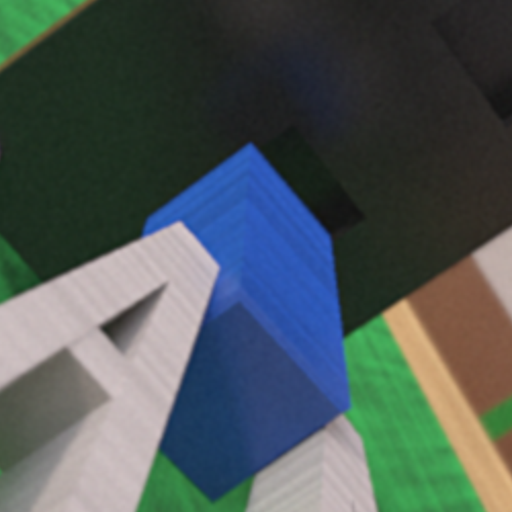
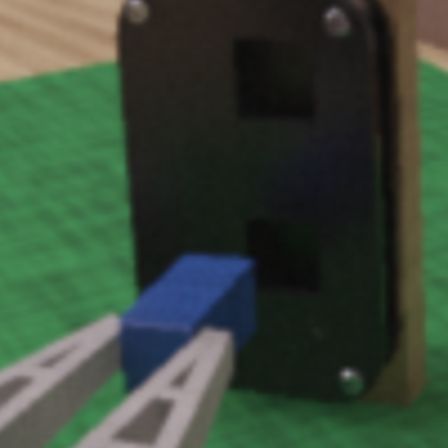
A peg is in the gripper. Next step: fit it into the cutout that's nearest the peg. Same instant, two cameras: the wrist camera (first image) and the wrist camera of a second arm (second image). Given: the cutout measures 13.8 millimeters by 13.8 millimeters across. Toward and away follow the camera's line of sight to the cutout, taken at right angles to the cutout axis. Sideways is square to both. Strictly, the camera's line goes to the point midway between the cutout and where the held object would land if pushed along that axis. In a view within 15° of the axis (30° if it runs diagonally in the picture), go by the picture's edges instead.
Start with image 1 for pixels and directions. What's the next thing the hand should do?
Swing the peg's tail end 5° to the left, pivoting on its tip. Move the peg 3.6 mm to the right and 3.3 mm further from the camera. Then guide it straight in.
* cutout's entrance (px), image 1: (281, 206)
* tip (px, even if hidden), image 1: (240, 225)
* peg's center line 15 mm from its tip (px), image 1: (234, 303)
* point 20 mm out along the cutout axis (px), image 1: (264, 286)
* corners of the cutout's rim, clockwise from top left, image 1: (193, 193), (293, 123), (367, 218), (269, 285)
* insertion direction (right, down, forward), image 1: [-0.03, -0.27, 0.96]
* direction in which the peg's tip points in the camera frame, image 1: [-0.11, -0.30, 0.95]
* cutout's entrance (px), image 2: (283, 258)
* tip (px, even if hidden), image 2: (221, 290)
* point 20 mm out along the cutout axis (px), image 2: (237, 306)
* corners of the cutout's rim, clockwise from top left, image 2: (245, 218), (318, 225), (321, 298), (249, 289)
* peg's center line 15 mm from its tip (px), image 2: (189, 325)
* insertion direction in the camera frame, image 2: [0.33, -0.28, 0.90]
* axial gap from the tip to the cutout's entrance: 15.3 mm
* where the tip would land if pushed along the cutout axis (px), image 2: (257, 254)
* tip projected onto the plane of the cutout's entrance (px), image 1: (256, 171)
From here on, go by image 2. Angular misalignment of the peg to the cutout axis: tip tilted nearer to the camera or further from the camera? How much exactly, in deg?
5° further
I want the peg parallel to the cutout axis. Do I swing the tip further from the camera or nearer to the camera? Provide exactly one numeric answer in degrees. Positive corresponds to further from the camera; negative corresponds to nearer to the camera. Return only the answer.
-5
